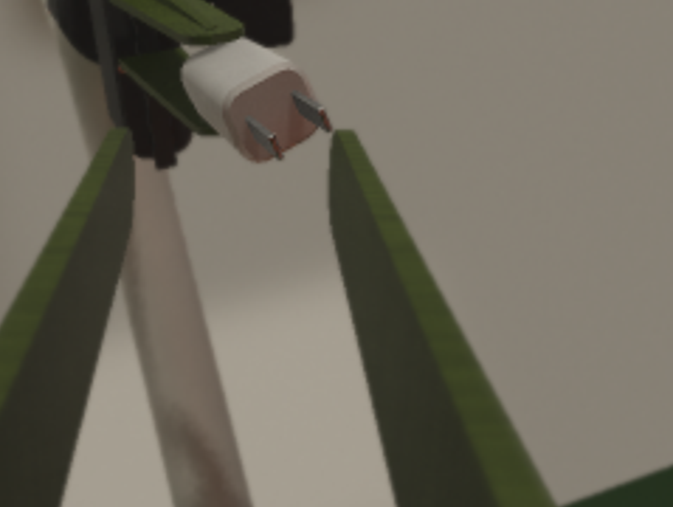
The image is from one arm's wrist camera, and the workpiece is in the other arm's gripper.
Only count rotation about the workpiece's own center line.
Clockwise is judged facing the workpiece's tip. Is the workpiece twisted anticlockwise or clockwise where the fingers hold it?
anticlockwise
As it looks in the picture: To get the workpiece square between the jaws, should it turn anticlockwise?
no
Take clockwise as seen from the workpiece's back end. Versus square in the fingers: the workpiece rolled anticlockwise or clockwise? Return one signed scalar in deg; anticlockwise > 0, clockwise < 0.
-19
